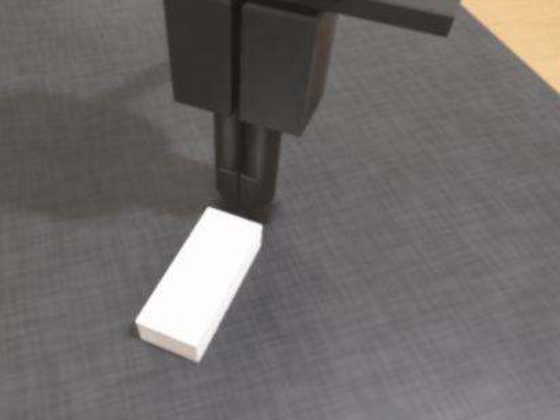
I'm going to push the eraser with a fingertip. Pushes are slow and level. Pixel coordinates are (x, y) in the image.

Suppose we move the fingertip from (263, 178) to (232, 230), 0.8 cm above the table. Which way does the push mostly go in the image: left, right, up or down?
down

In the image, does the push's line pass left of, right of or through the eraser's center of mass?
Through it

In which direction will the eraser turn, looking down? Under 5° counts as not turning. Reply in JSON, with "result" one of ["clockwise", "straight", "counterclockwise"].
{"result": "straight"}
